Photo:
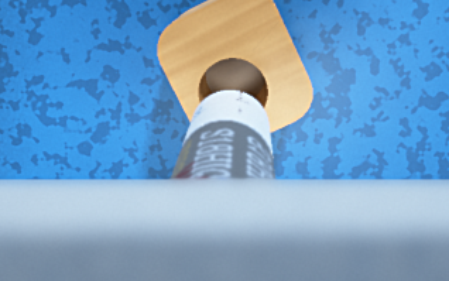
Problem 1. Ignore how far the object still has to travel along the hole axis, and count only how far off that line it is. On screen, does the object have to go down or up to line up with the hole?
Up
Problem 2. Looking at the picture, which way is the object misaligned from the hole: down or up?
Down
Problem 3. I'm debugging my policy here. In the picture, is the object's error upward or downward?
Downward
